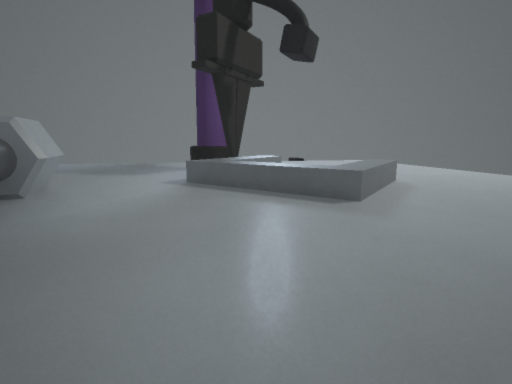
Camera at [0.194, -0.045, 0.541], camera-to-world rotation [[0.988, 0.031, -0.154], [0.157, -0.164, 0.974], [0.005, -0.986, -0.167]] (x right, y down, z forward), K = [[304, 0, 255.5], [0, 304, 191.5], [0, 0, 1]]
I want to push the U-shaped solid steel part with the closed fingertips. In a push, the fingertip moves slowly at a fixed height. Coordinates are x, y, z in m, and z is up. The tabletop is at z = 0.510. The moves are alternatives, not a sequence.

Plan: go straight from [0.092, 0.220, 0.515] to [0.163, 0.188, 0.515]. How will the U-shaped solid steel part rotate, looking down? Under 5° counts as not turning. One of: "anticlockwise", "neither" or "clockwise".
neither

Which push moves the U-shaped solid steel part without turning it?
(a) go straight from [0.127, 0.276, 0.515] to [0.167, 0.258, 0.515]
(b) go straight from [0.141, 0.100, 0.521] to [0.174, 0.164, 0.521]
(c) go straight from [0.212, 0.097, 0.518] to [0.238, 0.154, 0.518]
(b)

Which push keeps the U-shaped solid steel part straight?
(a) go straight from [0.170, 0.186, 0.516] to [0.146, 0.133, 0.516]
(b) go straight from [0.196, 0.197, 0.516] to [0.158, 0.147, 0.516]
(b)

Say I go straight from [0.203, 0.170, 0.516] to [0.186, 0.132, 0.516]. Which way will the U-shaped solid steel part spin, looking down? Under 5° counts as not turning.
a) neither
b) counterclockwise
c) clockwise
c

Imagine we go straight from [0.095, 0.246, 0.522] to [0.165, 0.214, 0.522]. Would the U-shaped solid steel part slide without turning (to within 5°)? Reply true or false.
false

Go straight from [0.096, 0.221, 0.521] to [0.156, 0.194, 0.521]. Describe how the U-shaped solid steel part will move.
It slides along with almost no turn.

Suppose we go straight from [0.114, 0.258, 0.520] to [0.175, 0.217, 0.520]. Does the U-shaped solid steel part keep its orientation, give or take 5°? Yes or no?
No

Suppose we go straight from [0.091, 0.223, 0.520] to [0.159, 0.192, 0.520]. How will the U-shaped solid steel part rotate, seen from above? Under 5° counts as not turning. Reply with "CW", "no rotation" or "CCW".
no rotation

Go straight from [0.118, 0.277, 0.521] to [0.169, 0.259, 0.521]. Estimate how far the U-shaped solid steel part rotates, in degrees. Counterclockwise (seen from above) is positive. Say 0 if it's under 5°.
-10

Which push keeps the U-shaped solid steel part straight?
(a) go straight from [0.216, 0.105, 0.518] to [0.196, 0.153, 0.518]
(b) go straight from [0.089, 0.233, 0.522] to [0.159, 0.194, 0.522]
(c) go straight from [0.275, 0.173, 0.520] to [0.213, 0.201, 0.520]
(b)
